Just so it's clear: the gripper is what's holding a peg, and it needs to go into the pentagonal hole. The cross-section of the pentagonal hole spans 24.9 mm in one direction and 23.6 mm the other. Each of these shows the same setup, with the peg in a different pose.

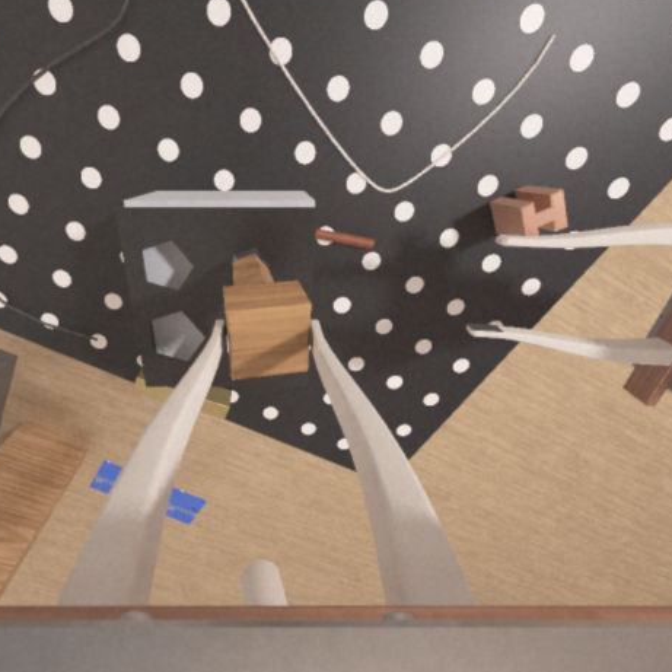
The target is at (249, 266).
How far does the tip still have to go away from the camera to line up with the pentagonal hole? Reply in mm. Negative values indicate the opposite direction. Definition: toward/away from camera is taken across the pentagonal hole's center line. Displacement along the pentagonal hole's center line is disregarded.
0

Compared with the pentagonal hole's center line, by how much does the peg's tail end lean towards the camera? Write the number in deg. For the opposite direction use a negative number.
-4

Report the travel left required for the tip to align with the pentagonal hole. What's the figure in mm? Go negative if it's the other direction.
0

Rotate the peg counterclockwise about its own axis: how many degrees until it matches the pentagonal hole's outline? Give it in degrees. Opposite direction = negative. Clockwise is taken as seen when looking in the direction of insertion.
-1

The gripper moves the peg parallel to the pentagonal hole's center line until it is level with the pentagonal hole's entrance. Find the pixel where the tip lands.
(249, 266)

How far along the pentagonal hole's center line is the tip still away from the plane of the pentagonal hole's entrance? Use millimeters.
Unclear at this size: roughly 0 to 20 mm. A closer look would help.

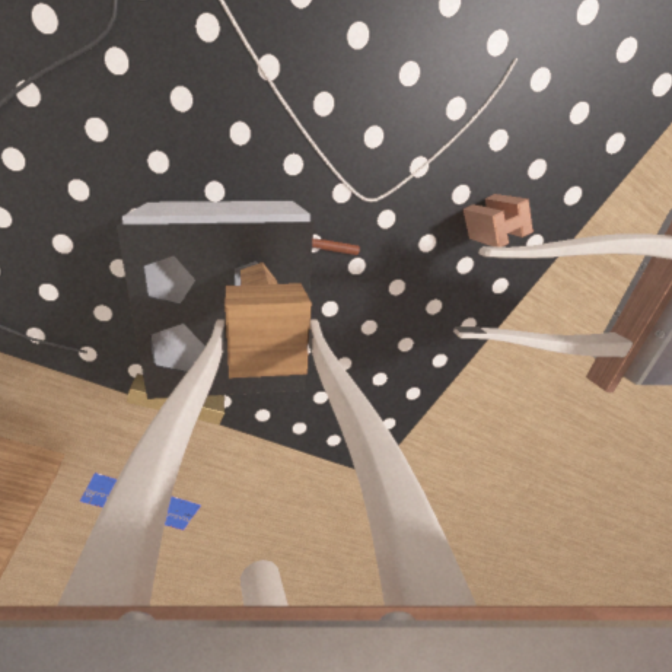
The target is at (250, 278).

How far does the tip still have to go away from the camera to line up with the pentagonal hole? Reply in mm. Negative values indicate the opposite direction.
3

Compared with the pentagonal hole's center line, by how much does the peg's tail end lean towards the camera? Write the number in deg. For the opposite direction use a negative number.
0

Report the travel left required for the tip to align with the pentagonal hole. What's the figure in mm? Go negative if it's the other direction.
4

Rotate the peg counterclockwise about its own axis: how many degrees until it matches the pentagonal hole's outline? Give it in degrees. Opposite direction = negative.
0

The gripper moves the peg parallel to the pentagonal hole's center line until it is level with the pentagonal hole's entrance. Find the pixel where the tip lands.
(255, 273)

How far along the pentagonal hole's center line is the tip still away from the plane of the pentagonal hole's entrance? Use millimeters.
Unclear at this size: roughly 0 to 24 mm. A closer look would help.

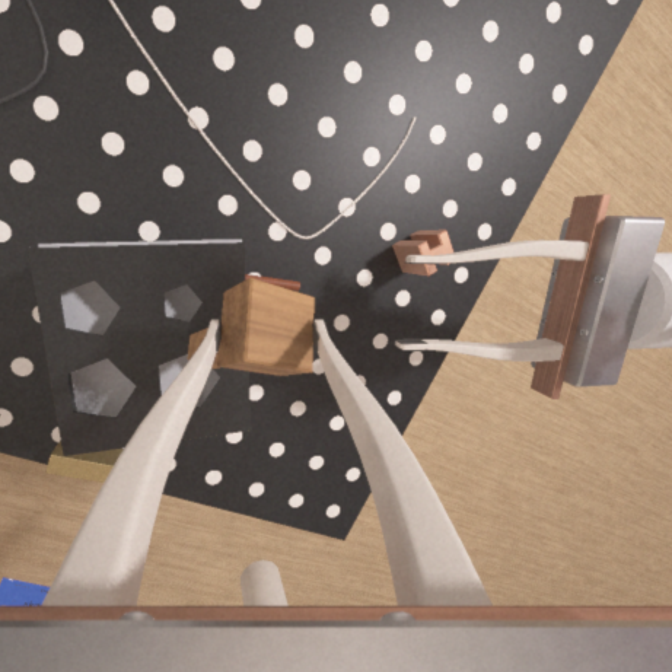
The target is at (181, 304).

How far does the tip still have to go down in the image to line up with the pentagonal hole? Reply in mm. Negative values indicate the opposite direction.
-27

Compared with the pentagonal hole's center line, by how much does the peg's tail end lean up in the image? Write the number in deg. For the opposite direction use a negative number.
22

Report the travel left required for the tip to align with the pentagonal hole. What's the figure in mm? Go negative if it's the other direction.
12

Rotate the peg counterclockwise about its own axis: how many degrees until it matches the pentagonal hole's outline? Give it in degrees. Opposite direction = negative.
16

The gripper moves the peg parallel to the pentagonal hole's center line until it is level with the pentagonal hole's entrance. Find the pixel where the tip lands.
(202, 342)

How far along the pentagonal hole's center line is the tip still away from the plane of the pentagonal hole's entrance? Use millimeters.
Unclear from nearly end-on: roughly 1 to 25 mm. A side view would help.

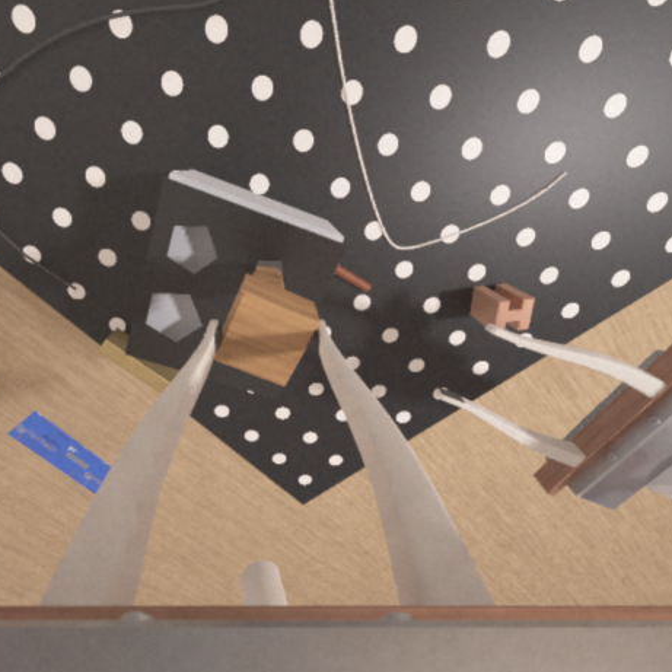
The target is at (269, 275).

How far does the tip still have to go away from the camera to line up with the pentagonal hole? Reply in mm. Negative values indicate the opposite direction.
1

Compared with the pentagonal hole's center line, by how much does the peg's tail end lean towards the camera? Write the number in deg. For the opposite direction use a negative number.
0

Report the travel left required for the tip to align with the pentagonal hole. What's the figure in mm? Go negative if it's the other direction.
-2

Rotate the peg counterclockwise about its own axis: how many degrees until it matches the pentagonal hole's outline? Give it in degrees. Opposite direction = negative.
4

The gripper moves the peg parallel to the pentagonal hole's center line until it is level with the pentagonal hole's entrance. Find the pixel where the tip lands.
(266, 274)

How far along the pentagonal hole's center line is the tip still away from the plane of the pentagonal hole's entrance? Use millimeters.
Unclear at this size: roughly 2 to 27 mm. A closer look would help.

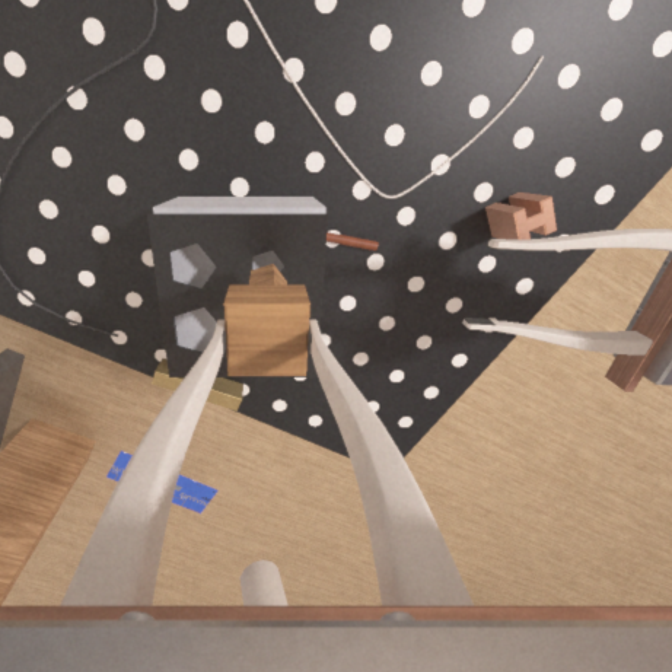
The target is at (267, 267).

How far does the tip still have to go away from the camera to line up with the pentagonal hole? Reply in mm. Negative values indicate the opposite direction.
0

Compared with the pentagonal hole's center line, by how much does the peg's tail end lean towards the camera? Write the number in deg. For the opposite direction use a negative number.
0

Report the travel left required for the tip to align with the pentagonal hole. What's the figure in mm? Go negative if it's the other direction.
0

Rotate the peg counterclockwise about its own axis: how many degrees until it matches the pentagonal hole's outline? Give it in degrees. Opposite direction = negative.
0

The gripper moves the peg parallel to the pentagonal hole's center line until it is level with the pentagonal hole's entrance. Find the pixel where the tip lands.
(267, 267)

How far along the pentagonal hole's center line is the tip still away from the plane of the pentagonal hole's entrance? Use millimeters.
Unclear at this size: roughly 16 to 43 mm. A closer look would help.

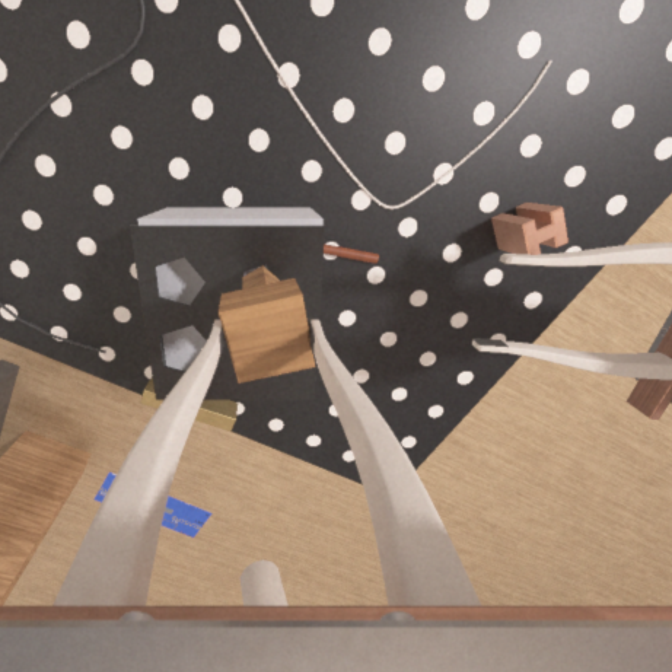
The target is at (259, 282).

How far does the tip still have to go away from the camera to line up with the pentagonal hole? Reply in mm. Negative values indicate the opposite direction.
2

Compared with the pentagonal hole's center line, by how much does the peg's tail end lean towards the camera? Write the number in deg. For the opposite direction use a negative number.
0

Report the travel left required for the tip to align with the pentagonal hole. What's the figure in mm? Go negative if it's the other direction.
1

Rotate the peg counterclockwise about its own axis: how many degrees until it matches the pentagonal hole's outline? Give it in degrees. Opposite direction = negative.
-12

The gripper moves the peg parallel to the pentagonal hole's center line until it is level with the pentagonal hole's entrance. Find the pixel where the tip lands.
(260, 279)

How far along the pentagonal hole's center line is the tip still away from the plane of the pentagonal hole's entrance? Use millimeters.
Unclear at this size: roughly 0 to 21 mm. A closer look would help.

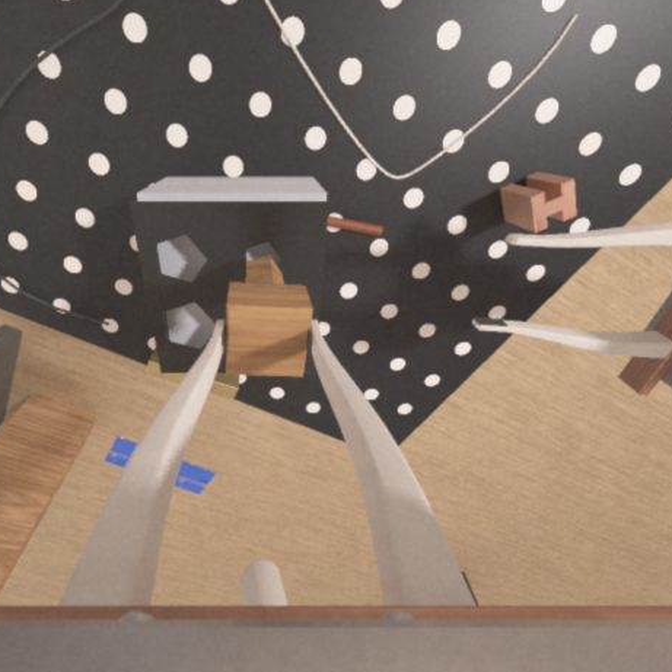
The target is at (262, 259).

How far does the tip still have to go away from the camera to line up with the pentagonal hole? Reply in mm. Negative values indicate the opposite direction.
-3

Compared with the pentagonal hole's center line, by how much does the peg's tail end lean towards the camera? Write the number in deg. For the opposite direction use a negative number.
0

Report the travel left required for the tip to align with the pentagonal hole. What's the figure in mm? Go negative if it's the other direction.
0

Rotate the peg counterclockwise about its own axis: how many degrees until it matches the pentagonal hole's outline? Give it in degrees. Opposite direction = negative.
4

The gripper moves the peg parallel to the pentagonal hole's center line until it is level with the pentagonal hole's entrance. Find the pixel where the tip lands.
(262, 263)

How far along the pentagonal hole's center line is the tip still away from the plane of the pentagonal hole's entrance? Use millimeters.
Unclear at this size: roughly 1 to 26 mm. A closer look would help.

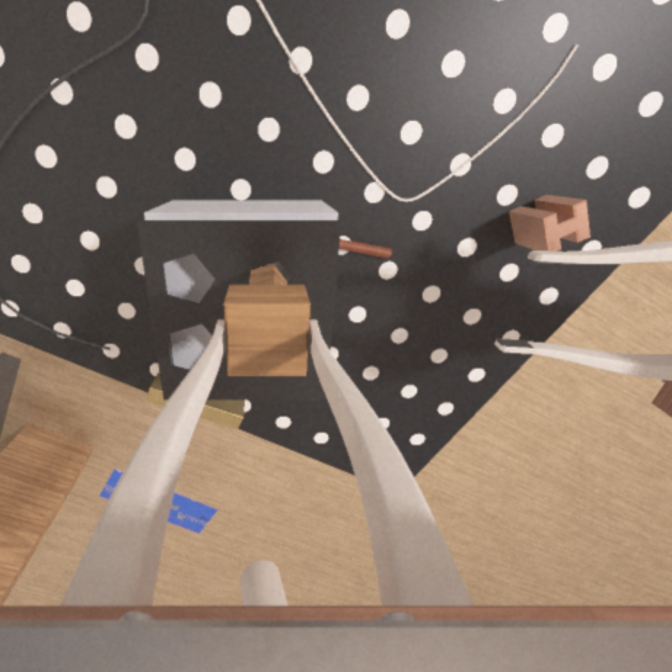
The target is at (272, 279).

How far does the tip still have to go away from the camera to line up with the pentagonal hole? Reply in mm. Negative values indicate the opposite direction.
0

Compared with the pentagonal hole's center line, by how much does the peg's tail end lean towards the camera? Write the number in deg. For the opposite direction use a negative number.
0

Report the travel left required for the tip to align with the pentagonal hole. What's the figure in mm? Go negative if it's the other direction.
-3

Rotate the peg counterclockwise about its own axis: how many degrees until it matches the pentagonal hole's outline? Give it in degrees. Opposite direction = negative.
0

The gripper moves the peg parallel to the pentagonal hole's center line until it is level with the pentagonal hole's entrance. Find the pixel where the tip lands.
(267, 280)

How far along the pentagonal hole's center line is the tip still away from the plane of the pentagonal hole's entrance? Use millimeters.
Unclear at this size: roughly 0 to 12 mm. A closer look would help.
